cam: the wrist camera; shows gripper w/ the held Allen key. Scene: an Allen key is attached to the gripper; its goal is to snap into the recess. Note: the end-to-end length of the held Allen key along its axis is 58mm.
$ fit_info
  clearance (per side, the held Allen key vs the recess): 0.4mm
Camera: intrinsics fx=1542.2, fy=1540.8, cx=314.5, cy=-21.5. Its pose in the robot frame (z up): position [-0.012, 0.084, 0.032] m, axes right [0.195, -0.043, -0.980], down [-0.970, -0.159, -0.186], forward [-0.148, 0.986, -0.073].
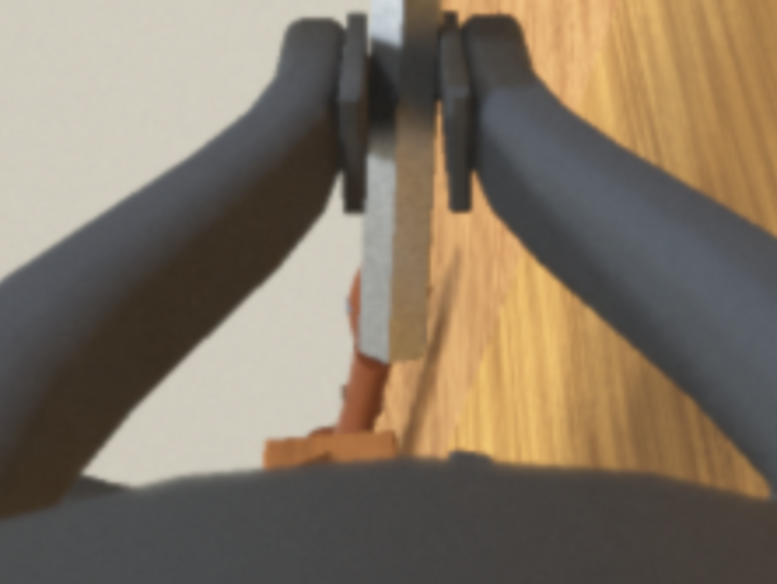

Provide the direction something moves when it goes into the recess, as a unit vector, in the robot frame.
[-0.95, 0.10, -0.29]

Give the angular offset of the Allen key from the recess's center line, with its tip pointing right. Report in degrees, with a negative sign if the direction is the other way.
-7

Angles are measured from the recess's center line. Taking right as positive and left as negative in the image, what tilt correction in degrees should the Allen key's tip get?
7°

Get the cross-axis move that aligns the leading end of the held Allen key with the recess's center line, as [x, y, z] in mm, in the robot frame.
[-2.2, 0.3, 7.5]

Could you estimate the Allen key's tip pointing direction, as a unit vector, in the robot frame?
[-0.98, 0.09, -0.17]

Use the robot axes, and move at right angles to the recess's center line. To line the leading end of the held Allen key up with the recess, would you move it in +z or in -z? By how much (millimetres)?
+z, 7.5 mm
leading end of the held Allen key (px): [392, 348]
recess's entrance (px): [329, 473]
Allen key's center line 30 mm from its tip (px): [404, 72]
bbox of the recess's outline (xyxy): [294, 452, 363, 496]
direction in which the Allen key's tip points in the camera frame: [-0.03, 0.97, 0.25]
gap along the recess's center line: 14.0 mm
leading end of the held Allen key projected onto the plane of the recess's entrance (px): [402, 467]
